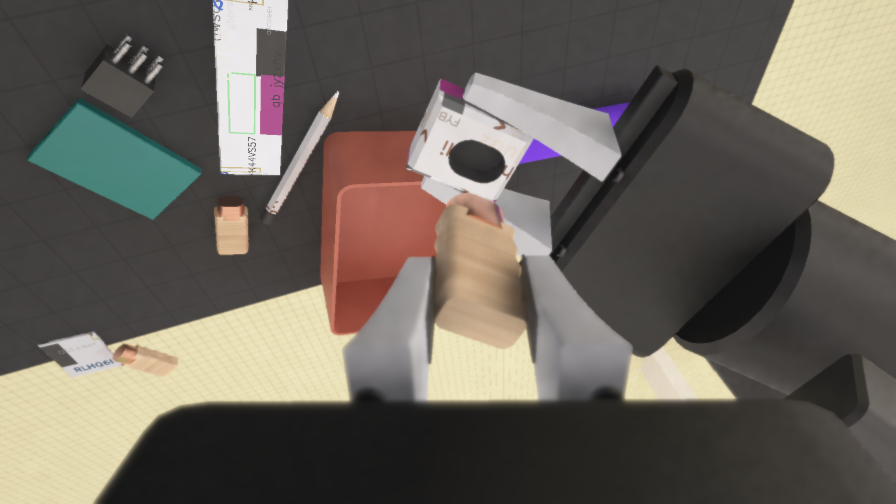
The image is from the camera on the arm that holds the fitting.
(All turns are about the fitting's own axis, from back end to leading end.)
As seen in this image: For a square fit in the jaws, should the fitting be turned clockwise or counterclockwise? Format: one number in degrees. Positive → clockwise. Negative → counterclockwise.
-27

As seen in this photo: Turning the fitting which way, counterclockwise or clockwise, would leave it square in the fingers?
Counterclockwise

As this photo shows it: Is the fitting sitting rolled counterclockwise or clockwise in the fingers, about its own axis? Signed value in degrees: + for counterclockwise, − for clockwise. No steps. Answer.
-27

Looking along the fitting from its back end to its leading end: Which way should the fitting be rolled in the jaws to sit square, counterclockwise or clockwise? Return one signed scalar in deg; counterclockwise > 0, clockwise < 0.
27
